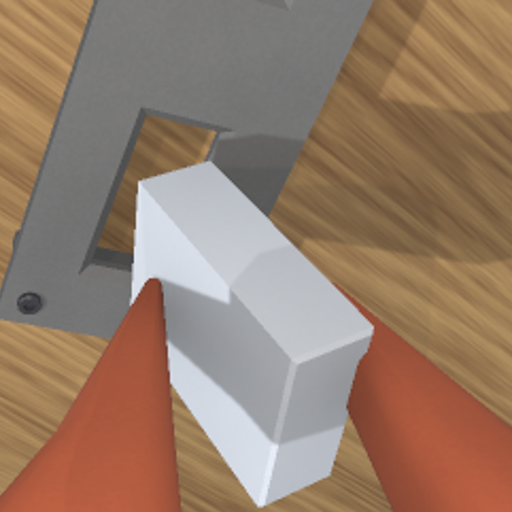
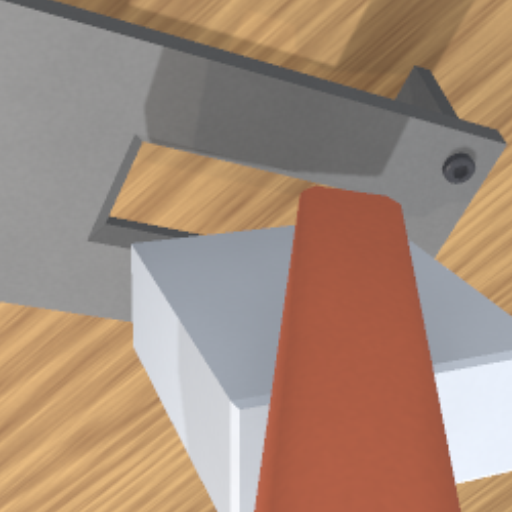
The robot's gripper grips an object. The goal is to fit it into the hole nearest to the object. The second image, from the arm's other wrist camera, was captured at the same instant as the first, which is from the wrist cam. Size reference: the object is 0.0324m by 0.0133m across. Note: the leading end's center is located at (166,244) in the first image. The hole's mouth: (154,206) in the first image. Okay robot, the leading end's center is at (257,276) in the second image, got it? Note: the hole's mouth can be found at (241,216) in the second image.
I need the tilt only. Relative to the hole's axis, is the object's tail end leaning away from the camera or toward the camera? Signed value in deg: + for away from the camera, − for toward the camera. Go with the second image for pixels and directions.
-18.1
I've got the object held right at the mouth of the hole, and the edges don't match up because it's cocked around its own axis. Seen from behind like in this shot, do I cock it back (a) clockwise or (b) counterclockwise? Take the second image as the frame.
a
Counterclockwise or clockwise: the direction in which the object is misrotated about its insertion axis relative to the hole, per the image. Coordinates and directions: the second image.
counterclockwise
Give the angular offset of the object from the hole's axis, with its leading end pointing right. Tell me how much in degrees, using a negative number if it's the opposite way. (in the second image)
-11.9
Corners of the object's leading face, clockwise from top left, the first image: (139,181), (204,162), (188,298), (131,318)
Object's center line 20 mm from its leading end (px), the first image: (229,321)
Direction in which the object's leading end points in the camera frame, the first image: [-0.45, -0.56, 0.70]
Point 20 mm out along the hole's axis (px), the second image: (269,320)
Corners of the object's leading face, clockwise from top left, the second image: (135,246), (370,219), (367,303), (137,338)
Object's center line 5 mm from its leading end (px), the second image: (270,291)
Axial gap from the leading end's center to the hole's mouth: 1.23 cm
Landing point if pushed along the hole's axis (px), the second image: (241,215)
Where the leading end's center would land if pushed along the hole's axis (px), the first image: (155,205)
